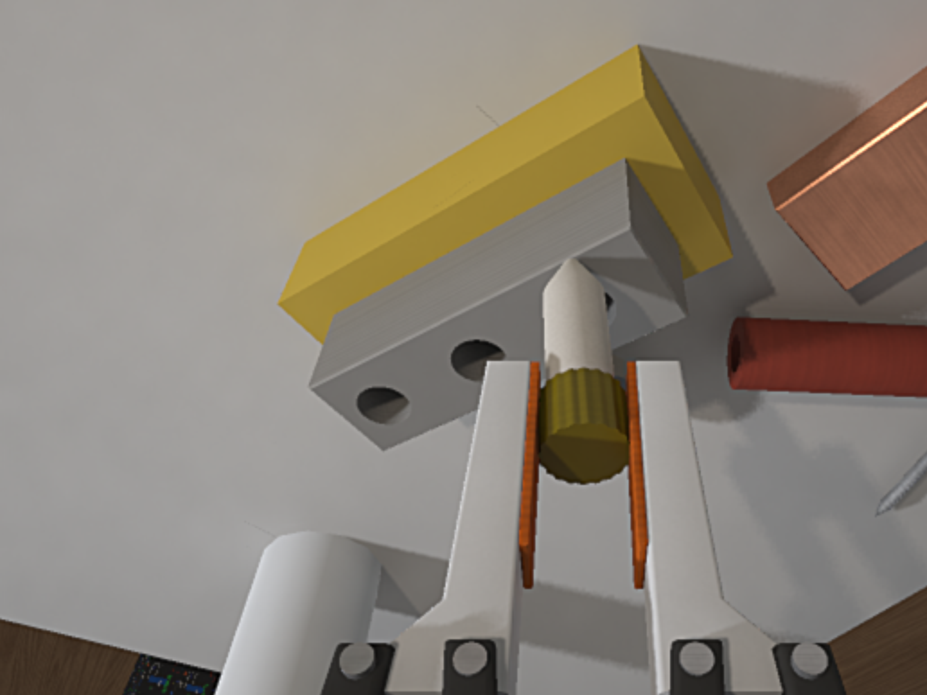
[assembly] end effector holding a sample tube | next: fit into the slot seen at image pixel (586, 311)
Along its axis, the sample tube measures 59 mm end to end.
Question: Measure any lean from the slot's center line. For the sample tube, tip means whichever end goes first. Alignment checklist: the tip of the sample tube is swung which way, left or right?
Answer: left
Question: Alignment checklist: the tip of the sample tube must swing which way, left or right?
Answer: right
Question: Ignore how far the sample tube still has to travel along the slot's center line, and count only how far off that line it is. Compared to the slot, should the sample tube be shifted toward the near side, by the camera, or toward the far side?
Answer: Toward the far side, 15 mm.
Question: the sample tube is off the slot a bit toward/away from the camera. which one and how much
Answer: toward, 15 mm
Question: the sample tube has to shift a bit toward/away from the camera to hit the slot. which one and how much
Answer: away, 15 mm
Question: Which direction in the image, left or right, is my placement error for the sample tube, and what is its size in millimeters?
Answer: Left, 4 mm
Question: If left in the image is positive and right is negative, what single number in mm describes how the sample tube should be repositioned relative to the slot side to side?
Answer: -4 mm
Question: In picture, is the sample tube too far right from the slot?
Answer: No
